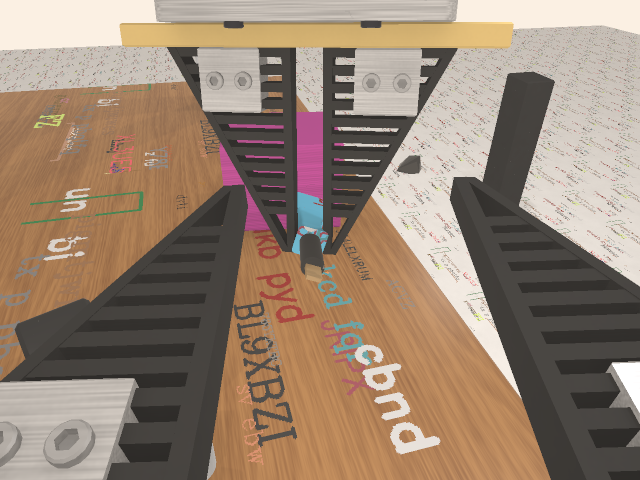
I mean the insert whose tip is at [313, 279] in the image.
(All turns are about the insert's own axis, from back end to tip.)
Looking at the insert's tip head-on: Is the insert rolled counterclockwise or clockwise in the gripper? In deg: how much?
clockwise, 17.9 degrees
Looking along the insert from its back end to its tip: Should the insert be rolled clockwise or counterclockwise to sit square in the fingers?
clockwise
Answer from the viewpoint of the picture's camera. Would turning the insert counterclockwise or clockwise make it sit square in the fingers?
counterclockwise
